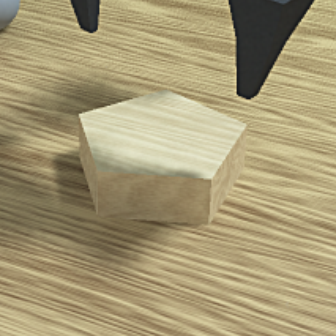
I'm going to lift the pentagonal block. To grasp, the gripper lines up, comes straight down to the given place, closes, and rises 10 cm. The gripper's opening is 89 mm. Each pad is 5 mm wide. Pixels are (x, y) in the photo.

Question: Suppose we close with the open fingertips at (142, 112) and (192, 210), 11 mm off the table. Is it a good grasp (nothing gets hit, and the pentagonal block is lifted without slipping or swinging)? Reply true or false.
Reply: true
